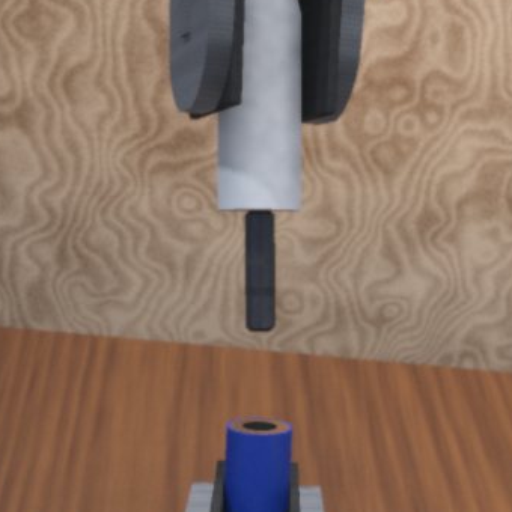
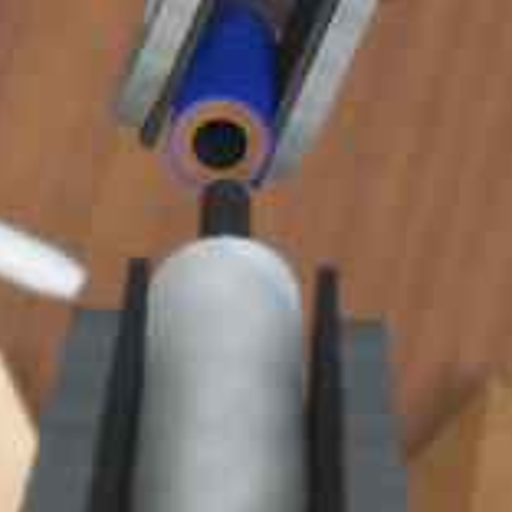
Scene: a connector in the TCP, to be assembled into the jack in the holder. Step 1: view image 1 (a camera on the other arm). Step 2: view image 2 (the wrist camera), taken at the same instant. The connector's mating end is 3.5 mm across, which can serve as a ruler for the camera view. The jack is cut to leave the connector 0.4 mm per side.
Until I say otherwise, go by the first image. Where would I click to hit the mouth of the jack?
x=259, y=426
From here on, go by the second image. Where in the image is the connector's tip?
x=225, y=197
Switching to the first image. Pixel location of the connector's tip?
x=260, y=331
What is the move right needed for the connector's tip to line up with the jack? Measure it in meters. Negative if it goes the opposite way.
0.0005
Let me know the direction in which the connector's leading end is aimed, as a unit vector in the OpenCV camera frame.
[0.00, 1.00, 0.08]
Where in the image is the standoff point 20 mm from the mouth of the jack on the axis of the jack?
x=268, y=259
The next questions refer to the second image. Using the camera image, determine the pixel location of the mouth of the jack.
x=219, y=144
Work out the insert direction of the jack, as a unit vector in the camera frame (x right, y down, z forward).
[-0.09, -0.29, 0.95]
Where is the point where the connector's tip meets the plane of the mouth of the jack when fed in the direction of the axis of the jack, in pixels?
x=230, y=135
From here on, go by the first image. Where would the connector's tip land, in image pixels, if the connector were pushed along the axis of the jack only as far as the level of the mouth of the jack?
x=255, y=428
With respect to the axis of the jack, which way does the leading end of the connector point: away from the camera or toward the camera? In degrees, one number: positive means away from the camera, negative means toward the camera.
-4
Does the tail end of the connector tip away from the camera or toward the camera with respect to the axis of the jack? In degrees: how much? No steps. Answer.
4 degrees away
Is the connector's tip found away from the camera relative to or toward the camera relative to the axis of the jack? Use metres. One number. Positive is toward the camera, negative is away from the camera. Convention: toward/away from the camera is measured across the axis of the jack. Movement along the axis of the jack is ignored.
0.0010
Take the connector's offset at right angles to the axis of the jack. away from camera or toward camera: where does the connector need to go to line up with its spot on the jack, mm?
away from camera, 1.0 mm
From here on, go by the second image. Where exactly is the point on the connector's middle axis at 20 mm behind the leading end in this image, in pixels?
x=222, y=354
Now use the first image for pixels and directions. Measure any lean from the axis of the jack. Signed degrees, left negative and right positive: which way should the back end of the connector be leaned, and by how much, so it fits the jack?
+3°
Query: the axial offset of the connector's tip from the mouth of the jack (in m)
0.0117
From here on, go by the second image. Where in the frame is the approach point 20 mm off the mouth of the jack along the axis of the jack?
x=208, y=258
